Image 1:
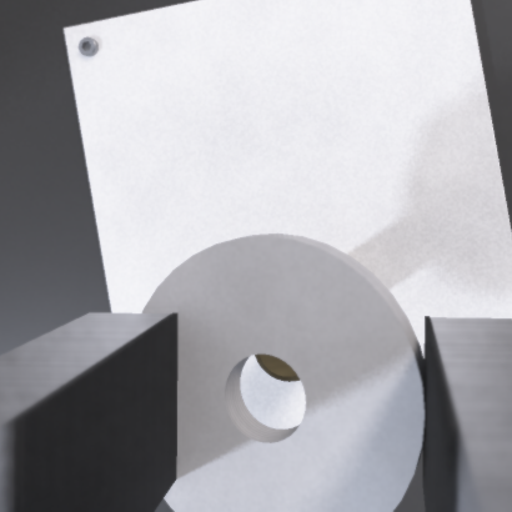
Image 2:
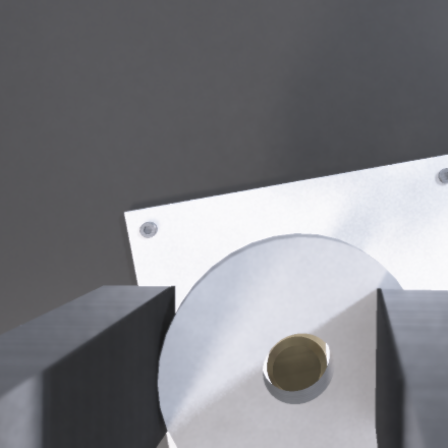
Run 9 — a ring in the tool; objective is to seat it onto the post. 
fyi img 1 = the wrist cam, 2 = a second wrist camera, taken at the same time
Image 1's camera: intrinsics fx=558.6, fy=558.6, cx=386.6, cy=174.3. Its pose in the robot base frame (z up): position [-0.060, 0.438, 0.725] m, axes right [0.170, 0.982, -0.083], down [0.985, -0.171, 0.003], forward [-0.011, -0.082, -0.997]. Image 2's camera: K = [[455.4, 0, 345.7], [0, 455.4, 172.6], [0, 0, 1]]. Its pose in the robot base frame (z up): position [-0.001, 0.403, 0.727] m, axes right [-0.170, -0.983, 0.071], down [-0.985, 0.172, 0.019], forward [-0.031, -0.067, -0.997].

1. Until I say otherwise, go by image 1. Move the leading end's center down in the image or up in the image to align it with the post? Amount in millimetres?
4 mm up
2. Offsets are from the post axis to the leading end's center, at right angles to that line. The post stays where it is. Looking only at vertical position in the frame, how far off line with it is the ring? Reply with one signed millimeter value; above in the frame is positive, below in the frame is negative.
-4 mm
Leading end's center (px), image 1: [278, 387]
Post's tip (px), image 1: [287, 347]
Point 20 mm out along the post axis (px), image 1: [241, 401]
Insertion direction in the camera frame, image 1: [0.08, 0.00, 1.00]
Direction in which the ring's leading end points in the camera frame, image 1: [0.24, 0.01, 0.97]
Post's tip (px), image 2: [296, 369]
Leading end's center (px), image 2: [296, 357]
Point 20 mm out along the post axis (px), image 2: [291, 432]
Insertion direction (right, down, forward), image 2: [-0.07, -0.02, 1.00]
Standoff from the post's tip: 5 mm
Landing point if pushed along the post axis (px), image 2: [297, 346]
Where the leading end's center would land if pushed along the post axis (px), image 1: [286, 375]
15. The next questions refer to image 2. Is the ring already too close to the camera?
Yes
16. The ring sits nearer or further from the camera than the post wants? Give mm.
Nearer, 4 mm.
